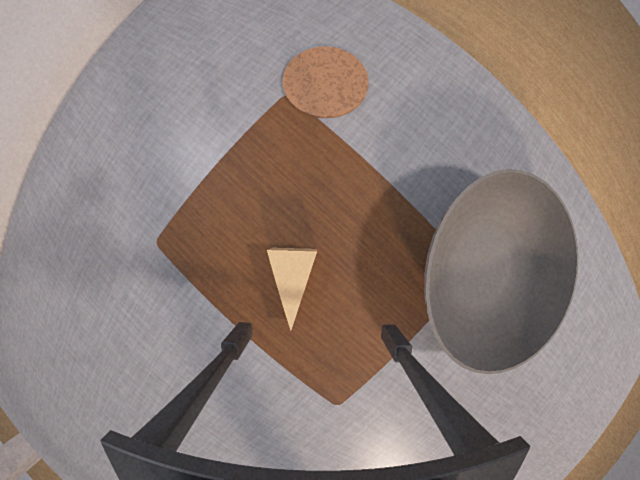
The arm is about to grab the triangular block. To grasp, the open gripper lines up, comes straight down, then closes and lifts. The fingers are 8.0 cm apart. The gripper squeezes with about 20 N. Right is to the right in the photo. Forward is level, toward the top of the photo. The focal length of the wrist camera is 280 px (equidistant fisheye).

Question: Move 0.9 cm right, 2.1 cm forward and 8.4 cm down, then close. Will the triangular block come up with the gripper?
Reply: No

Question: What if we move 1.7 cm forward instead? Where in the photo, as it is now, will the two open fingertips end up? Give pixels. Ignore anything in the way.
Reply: (251, 303) and (382, 305)

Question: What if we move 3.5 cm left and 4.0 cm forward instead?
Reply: (197, 265) and (326, 269)
